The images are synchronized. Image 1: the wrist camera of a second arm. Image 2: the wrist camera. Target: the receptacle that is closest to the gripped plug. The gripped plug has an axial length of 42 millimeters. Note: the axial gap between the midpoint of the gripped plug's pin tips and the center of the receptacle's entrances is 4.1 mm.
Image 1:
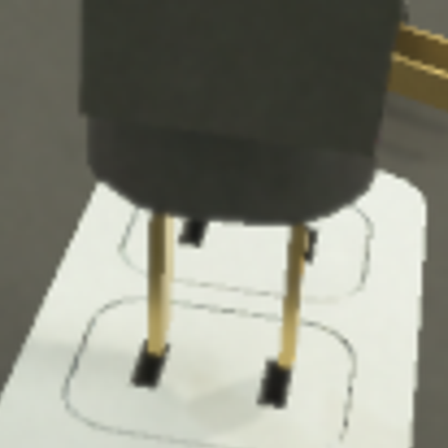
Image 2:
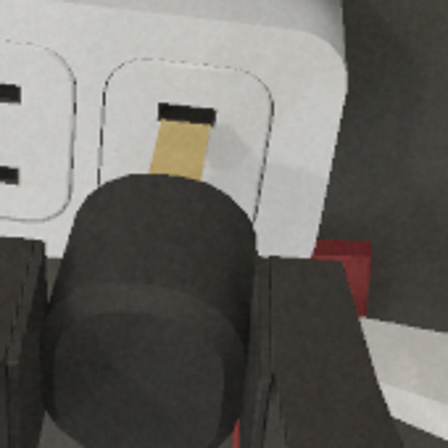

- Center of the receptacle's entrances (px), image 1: [212, 373]
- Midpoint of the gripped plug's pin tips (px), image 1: [223, 344]
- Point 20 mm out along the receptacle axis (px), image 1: [227, 202]
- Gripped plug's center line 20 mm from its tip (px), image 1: [232, 162]
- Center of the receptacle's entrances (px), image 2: [182, 156]
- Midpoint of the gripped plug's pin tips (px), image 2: [183, 167]
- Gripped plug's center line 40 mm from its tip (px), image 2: [140, 376]
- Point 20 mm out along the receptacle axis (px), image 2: [170, 242]
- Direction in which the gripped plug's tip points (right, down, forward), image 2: [0.12, -0.63, 0.77]
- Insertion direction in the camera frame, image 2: [0.08, -0.61, 0.79]
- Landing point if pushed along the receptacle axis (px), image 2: [185, 151]
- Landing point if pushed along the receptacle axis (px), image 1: [220, 376]
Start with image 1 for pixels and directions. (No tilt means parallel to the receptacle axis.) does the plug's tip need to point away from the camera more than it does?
yes
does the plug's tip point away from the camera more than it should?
no
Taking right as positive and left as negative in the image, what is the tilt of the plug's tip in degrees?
2°
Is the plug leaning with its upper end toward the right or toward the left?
Its upper end is leaning toward the left.
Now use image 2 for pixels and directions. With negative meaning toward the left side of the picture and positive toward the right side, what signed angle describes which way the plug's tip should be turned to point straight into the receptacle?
-2°
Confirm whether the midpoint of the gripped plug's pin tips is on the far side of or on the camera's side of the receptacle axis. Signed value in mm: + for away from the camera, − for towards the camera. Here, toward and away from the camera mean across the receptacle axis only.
-0.9
